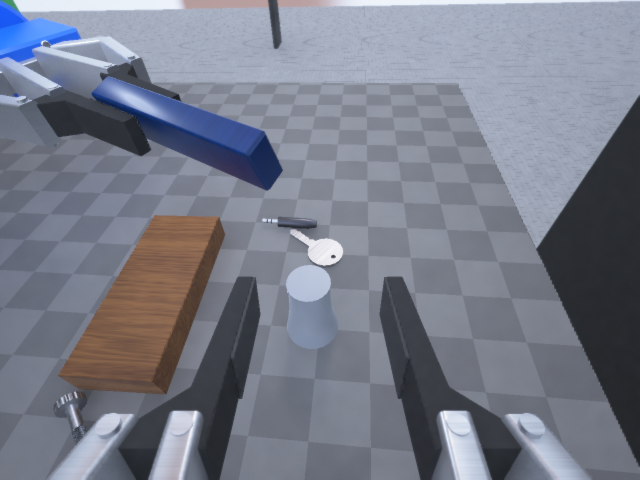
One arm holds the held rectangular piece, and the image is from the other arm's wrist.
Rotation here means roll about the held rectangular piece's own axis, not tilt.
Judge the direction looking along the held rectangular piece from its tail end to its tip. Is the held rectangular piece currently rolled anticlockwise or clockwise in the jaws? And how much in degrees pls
Clockwise, 19°
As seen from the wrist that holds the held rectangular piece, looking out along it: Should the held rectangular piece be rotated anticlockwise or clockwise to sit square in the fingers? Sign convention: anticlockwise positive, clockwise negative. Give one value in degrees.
19
